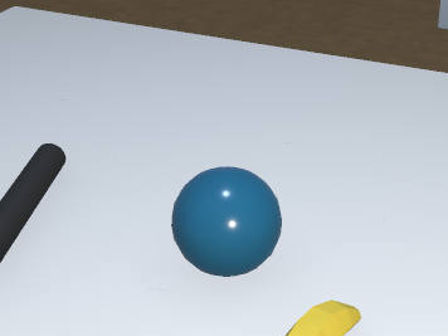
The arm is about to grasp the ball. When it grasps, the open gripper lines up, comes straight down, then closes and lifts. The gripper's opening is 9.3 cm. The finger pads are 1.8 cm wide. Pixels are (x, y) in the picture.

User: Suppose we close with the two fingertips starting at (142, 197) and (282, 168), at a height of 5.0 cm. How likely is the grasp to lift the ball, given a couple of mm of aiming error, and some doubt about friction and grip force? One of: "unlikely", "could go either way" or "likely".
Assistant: could go either way
